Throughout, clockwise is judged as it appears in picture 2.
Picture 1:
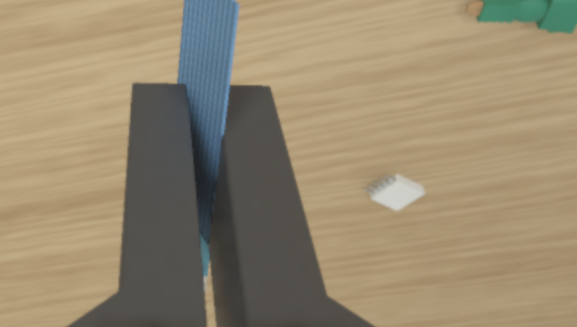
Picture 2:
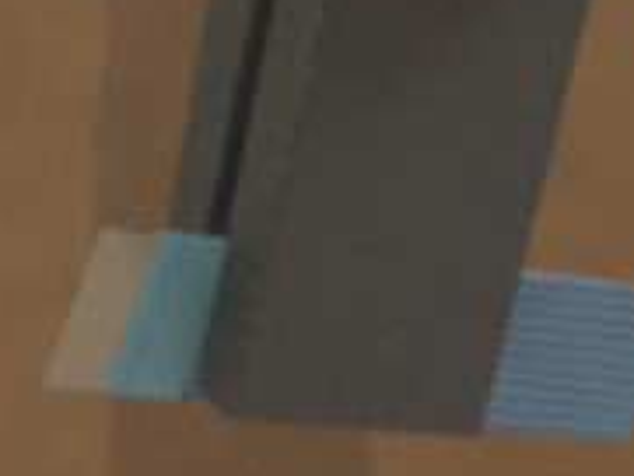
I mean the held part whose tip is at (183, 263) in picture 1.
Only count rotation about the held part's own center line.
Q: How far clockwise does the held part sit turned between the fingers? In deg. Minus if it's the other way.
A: 19

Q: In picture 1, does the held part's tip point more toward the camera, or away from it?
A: away

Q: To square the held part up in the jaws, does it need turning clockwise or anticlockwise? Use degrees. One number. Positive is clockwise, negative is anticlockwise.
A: -19
